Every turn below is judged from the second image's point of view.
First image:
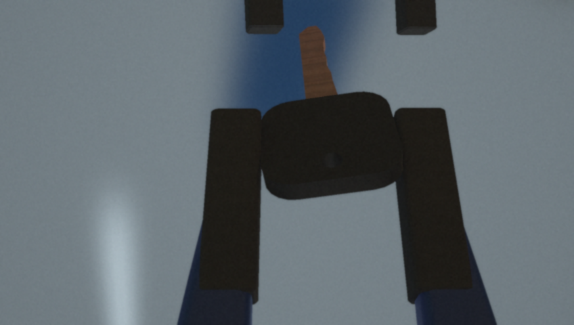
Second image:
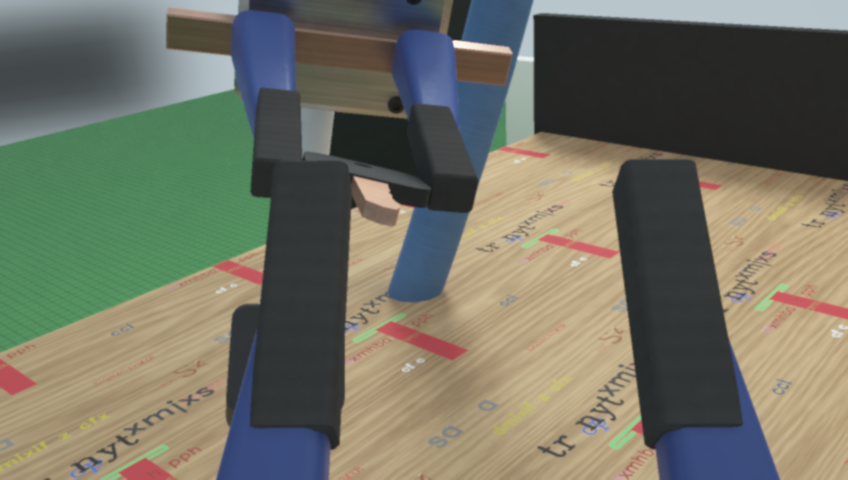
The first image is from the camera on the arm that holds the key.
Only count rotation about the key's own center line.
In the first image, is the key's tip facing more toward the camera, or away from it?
away

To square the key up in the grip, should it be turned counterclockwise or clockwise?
counterclockwise
